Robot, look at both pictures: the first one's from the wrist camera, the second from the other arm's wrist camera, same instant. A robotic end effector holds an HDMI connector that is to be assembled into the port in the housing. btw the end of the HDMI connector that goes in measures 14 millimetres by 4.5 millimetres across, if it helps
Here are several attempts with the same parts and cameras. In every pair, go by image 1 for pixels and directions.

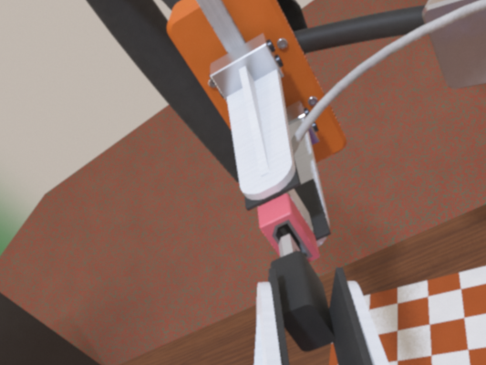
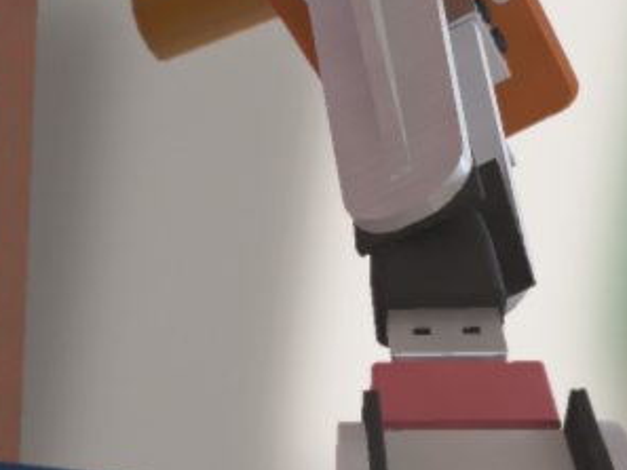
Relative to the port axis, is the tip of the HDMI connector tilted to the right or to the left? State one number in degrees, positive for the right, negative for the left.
0

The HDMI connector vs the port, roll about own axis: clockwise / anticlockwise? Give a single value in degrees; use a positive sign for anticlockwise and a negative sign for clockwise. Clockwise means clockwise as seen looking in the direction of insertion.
-1
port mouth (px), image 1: (290, 243)
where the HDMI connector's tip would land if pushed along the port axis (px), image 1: (291, 243)
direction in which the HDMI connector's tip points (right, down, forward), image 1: [-0.04, -0.54, 0.84]

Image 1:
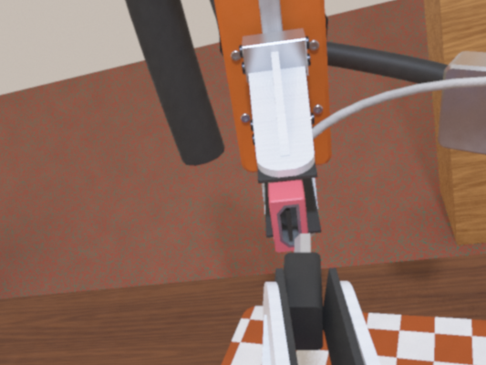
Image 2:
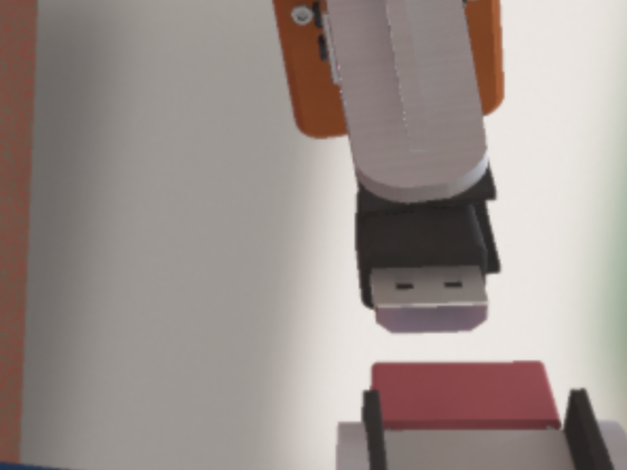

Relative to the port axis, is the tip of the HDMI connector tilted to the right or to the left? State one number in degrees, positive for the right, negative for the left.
4

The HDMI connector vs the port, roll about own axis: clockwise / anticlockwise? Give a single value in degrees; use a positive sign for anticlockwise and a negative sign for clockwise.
-2
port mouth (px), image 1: (289, 226)
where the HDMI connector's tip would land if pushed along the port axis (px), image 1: (300, 230)
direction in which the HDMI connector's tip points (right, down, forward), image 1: [0.10, -0.55, 0.83]

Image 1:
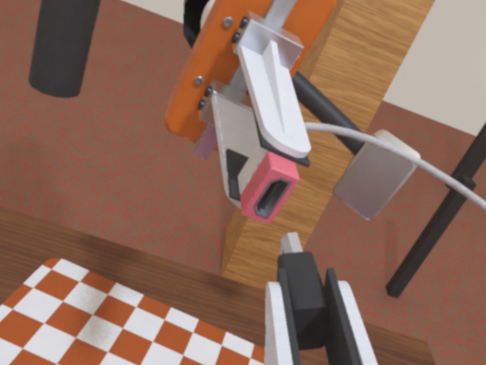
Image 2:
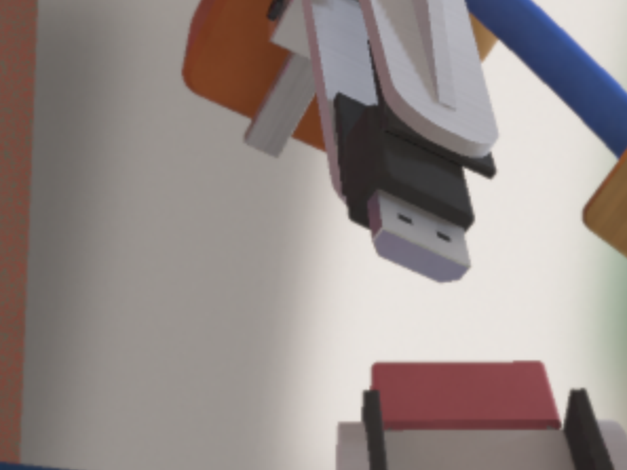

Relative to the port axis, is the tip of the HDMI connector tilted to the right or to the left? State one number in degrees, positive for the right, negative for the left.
-2

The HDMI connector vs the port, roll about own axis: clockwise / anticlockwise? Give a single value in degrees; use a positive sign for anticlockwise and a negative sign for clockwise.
29
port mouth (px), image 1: (270, 197)
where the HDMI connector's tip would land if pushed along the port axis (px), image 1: (278, 207)
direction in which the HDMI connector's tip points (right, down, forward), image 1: [-0.11, -0.57, 0.81]

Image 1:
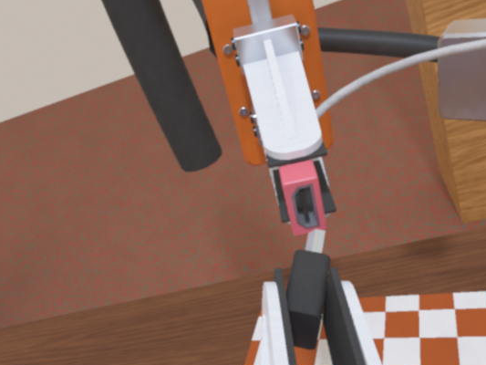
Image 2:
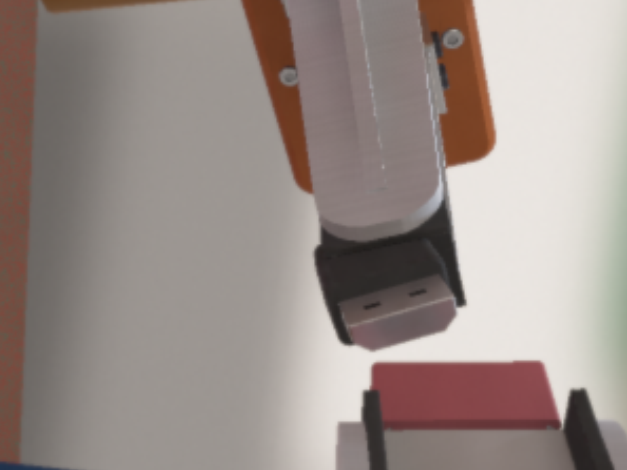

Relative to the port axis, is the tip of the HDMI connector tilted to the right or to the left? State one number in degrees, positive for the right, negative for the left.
18

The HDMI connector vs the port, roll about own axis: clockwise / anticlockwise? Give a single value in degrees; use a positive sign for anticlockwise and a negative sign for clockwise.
-14
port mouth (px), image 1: (305, 207)
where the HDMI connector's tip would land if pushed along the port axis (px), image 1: (308, 219)
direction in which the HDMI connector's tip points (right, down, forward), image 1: [0.24, -0.65, 0.72]
